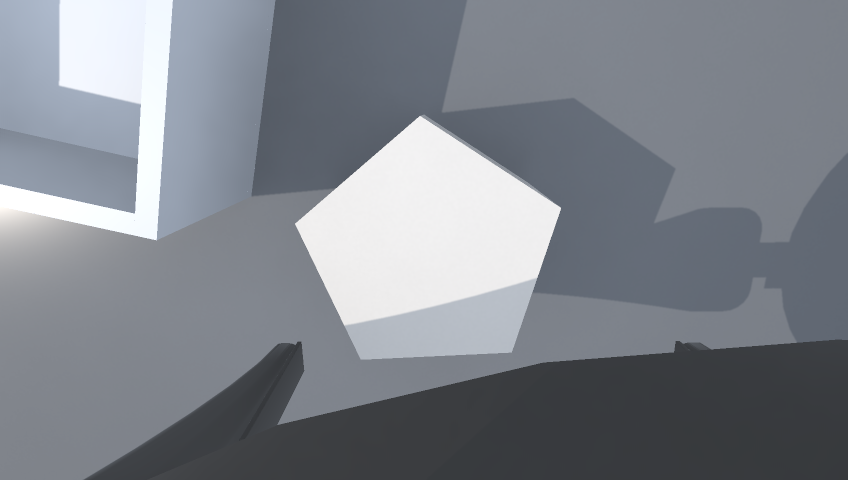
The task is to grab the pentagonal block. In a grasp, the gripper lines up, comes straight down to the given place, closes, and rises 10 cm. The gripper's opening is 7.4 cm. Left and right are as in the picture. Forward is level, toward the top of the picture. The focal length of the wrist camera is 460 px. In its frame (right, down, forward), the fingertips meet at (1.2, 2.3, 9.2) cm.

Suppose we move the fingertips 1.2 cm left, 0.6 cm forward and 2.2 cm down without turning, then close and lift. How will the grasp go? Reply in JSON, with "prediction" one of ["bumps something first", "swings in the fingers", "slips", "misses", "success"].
{"prediction": "success"}

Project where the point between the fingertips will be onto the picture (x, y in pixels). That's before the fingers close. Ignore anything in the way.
(430, 287)
